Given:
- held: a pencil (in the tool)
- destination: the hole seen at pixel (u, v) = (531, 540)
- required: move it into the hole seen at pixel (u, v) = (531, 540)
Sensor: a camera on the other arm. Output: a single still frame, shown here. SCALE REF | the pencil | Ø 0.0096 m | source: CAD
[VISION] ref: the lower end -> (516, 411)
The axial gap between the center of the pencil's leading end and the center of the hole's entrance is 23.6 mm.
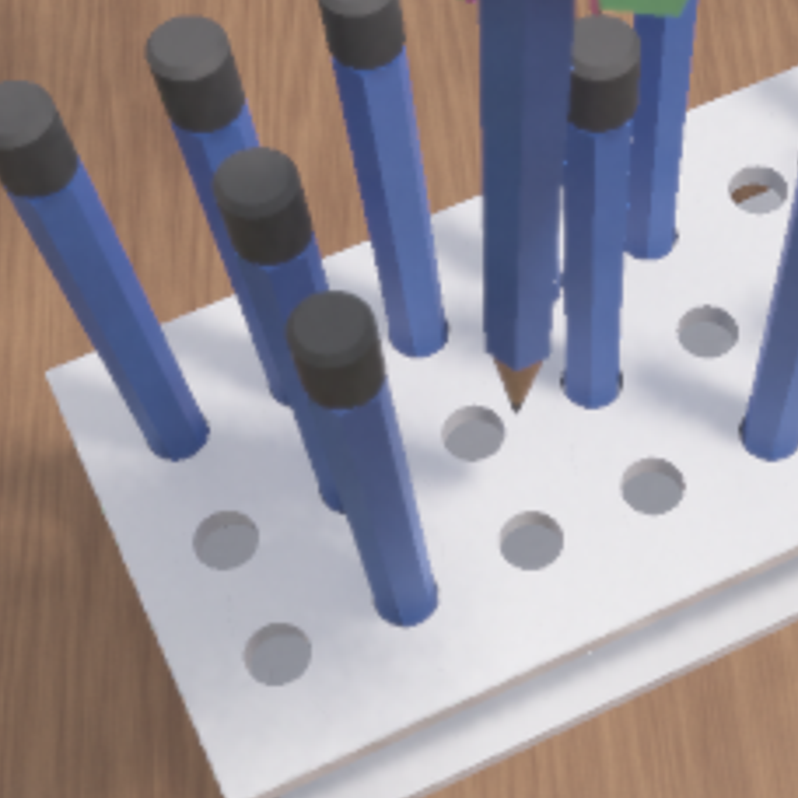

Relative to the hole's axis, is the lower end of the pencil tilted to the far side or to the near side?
Far side
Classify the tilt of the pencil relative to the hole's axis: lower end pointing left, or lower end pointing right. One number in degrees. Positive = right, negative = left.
-3
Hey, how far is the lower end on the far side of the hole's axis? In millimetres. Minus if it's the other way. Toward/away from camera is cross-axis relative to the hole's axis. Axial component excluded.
8.8
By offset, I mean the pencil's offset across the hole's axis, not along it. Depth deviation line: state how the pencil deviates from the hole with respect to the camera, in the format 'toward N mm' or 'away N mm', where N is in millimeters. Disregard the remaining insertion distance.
away 8.8 mm
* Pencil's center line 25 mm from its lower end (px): (519, 317)
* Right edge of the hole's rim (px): (564, 538)
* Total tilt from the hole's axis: 5°
